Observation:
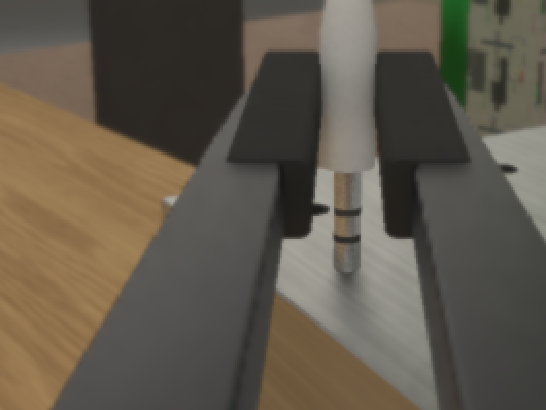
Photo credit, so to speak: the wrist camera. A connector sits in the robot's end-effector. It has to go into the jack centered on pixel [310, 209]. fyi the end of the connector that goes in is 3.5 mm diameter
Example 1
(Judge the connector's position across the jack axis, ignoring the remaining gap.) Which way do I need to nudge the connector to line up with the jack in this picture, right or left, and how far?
Left, 5 mm

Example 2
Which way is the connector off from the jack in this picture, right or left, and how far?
Right, 5 mm

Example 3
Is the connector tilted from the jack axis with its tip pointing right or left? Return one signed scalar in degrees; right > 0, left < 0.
0

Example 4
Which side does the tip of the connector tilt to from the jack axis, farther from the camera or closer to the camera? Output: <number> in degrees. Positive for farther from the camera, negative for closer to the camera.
-3

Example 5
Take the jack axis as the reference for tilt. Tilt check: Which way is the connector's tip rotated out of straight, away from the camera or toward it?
The tip is rotated 3° toward the camera.

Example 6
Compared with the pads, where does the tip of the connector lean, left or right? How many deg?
0°

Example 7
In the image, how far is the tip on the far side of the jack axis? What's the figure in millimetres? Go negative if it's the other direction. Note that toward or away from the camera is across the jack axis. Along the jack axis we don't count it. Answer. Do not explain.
-23

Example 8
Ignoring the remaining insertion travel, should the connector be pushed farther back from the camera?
Yes.
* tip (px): (346, 270)
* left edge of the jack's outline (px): (297, 209)
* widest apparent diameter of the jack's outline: 27 px
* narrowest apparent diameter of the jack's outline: 10 px
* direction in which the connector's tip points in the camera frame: [-0.01, 0.98, 0.19]
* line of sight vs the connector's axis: 69°

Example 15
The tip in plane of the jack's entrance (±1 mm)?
yes
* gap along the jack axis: 0 mm
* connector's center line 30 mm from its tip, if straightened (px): (347, 41)
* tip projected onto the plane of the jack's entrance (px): (346, 272)
